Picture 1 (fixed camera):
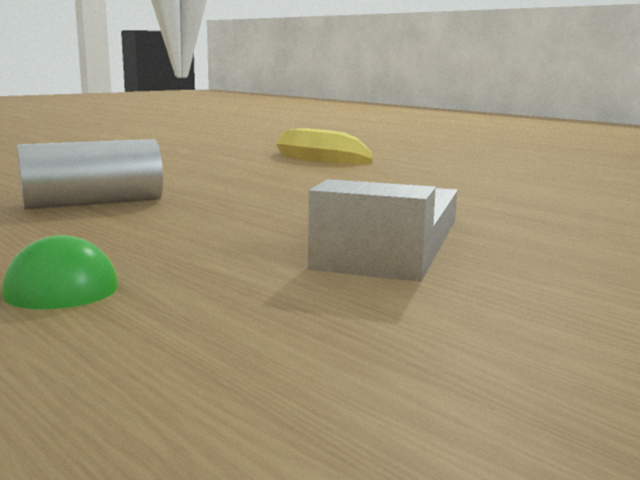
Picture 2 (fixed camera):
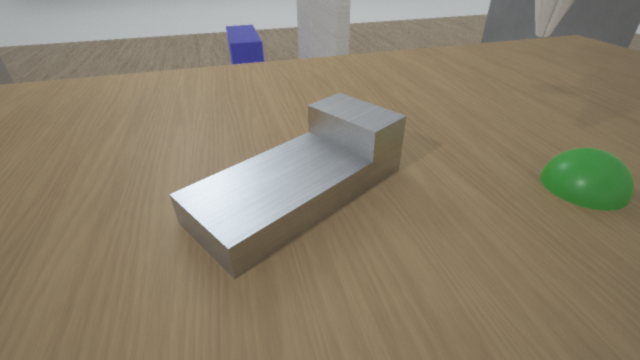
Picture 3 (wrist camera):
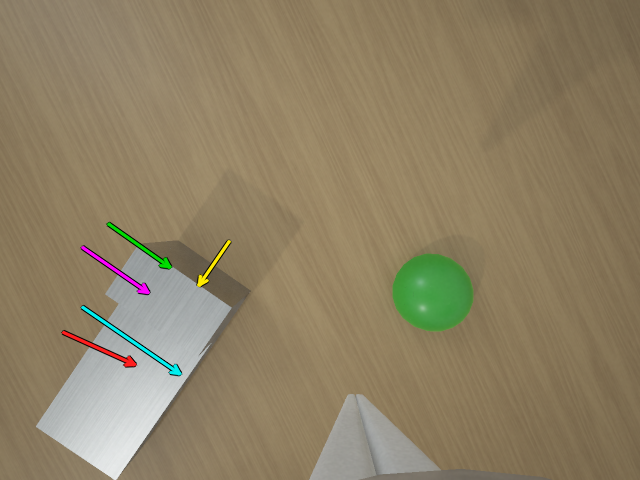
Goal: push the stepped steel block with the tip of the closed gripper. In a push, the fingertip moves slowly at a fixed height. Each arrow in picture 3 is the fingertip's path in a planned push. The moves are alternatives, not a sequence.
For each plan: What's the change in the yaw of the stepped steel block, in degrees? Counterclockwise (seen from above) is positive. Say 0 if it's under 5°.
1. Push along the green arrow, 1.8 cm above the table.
-13
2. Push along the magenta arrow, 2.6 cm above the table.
-13
